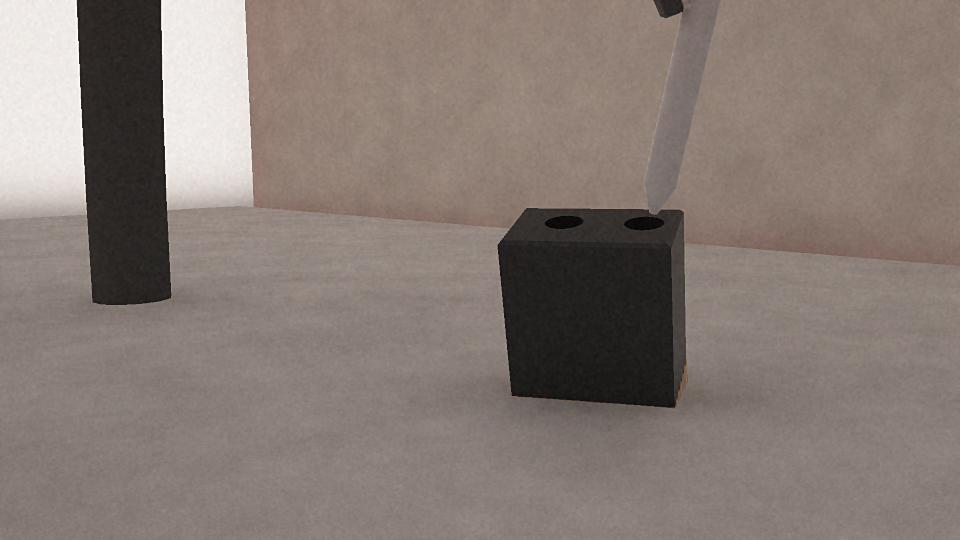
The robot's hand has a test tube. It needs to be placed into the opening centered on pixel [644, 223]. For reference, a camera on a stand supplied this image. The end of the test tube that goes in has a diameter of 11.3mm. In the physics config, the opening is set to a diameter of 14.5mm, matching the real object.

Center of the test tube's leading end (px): [653, 213]
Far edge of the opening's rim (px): [644, 216]
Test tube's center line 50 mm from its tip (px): [686, 69]
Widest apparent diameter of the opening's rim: 40 px
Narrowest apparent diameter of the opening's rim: 13 px
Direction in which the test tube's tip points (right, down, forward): [-0.16, 0.93, 0.35]
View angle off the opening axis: 70°
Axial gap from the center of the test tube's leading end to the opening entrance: 9 mm
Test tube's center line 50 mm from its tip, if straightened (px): [649, 68]
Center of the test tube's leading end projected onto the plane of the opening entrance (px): [654, 236]

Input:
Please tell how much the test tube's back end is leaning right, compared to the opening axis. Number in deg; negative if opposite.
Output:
14

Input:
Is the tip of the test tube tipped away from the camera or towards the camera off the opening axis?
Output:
Towards

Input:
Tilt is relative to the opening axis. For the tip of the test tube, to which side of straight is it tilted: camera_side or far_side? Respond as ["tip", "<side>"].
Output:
["tip", "camera_side"]

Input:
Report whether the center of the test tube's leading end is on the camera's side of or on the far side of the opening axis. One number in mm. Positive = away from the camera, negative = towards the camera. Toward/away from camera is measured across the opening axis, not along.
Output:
-14
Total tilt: 14°
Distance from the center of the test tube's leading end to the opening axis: 14 mm
